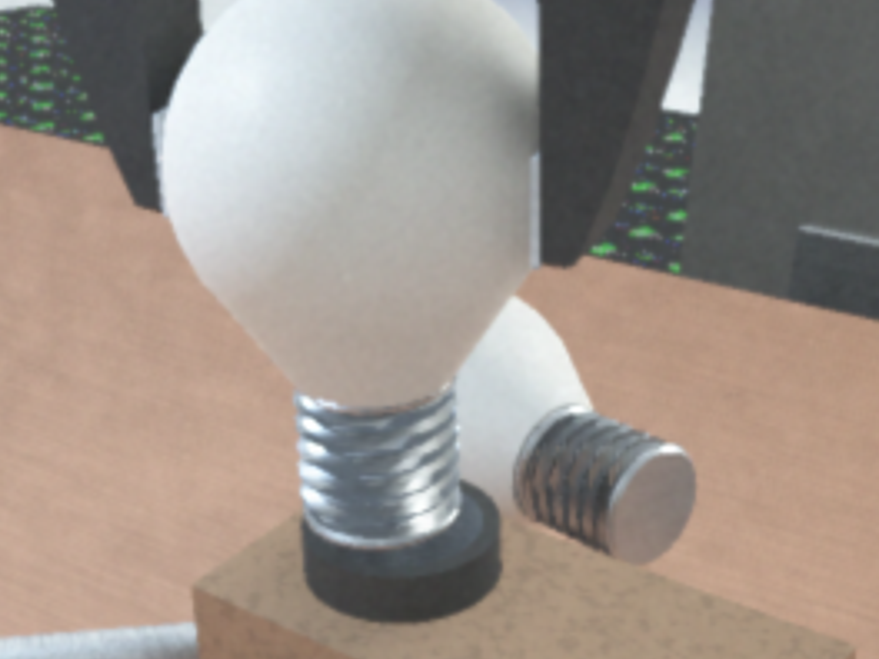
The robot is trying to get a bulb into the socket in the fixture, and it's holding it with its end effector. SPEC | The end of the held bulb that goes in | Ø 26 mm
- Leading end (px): (381, 509)
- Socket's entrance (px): (400, 521)
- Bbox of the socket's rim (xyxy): [318, 478, 483, 567]
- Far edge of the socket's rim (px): (397, 478)
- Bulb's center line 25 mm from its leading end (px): (373, 372)
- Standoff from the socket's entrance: 5.8 mm
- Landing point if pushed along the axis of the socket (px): (382, 540)
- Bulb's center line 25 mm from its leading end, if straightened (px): (373, 372)

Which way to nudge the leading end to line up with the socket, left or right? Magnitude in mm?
3.0 mm right

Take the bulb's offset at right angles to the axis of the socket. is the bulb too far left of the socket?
yes

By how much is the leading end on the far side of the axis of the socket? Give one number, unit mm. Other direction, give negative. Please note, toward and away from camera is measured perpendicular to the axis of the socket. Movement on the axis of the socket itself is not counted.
-5.6

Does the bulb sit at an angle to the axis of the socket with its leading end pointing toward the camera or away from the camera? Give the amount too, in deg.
0°
